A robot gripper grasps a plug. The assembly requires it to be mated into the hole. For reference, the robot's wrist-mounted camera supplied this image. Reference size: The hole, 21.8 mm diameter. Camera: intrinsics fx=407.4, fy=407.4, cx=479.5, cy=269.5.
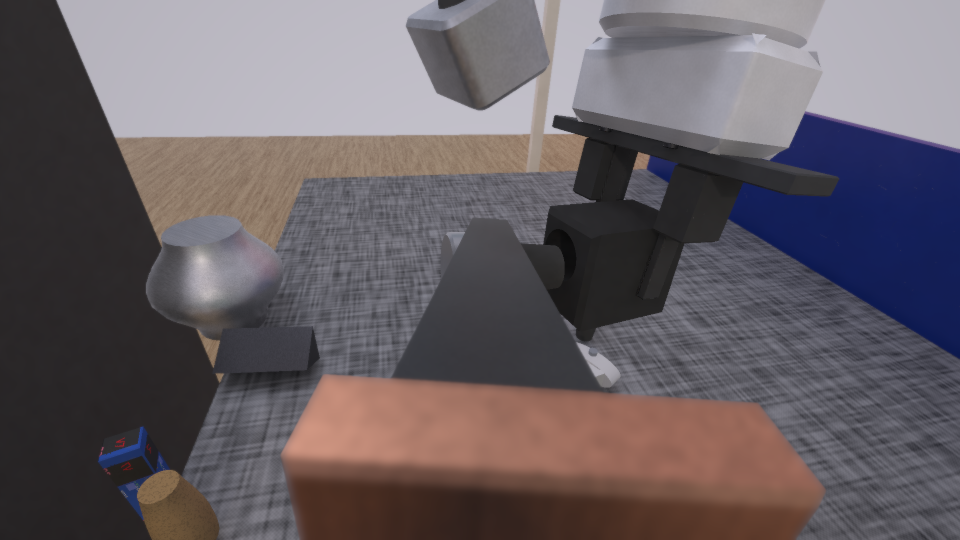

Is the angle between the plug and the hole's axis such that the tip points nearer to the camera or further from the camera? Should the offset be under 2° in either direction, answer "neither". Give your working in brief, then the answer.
If it were straight, the plug would be seen about 56° from end-on
It's seen about 64° from end-on
Its back end leans 64 - 56 = 8° further from the camera, so its tip points nearer to the camera
Answer: Nearer

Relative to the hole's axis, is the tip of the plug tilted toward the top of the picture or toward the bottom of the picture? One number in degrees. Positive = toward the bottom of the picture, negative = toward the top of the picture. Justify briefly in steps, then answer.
Tip at (554, 266)
10 mm back along its center line: (531, 267)
If it were straight, that would be at (533, 270)
The difference has a component of 2.5 px toward the top of the picture
At about 2.53 px/mm, that's 2.5 / 2.53 = 1.0 mm
Its back end leans asin(1.0 / 10) = 6° that way, so its tip points toward the bottom of the picture
Answer: +6

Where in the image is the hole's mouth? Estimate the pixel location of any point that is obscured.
(559, 255)

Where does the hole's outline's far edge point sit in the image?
(545, 257)

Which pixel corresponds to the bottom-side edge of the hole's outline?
(563, 281)

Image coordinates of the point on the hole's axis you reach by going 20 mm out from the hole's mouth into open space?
(517, 261)

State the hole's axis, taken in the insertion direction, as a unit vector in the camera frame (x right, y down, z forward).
[0.91, -0.13, 0.40]

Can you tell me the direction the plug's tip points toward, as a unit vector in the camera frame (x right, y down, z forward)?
[0.96, -0.04, 0.26]

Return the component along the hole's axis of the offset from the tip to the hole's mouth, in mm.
4.4 mm

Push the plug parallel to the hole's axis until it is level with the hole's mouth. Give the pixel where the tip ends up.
(563, 265)
